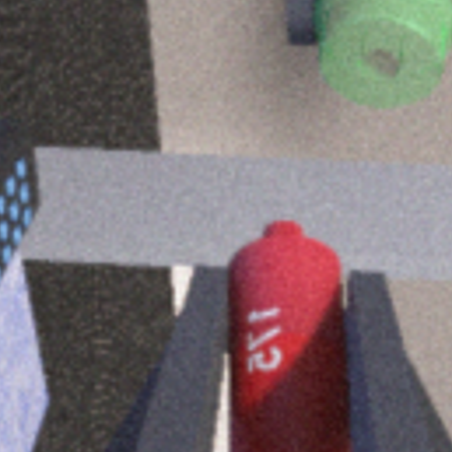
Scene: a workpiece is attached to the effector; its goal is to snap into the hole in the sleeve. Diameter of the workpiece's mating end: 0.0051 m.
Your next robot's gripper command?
Tilt the workpiece's tail end 10° left, pivoting on its tip. Shift the workpiece 9 mm right and 2 mm to the near side. Then push it straight in.
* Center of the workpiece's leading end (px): (282, 232)
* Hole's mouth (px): (379, 65)
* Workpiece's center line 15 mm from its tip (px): (286, 335)
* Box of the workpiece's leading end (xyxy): [261, 219, 303, 245]
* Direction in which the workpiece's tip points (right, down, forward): [-0.05, -0.75, 0.65]
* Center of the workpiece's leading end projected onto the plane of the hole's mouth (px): (313, 64)
